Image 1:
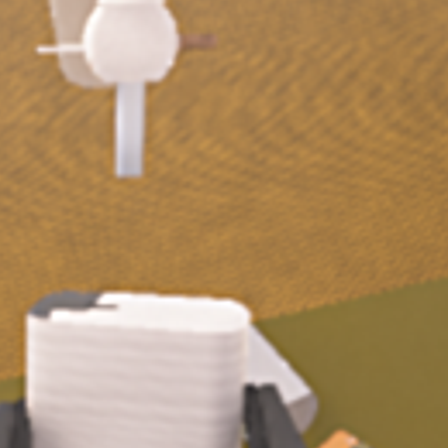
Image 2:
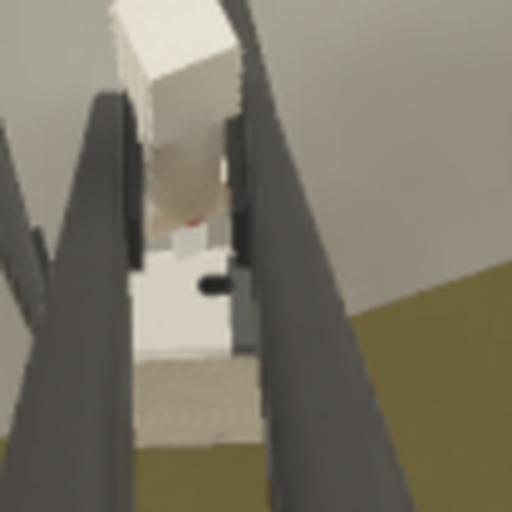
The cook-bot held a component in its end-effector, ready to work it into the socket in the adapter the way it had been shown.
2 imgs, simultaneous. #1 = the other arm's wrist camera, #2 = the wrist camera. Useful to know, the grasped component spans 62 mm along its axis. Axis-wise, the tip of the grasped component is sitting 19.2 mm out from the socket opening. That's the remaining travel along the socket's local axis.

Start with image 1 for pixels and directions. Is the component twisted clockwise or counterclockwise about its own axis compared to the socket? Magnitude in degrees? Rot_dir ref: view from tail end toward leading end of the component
Unclear from this view: somewhere between 6° clockwise and 33° counterclockwise. A closer look or another angle would help.
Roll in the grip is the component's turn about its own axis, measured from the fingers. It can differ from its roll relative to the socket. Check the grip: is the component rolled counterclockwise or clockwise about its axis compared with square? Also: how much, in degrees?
Can't tell exactly from this view: probably between 2° clockwise and 37° counterclockwise. A closer look or another angle would help.
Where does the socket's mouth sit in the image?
[103, 306]
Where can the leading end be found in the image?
[129, 175]
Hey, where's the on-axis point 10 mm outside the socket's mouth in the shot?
[104, 239]
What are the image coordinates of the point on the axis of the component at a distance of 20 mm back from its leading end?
[130, 25]
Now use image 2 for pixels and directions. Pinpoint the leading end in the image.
[189, 248]
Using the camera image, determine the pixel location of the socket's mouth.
[216, 285]
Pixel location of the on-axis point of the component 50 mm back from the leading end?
[178, 81]
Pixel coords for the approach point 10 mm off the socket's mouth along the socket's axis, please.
[215, 262]
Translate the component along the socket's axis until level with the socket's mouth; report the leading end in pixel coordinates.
[192, 293]
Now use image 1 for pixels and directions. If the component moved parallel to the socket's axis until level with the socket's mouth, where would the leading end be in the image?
[126, 306]
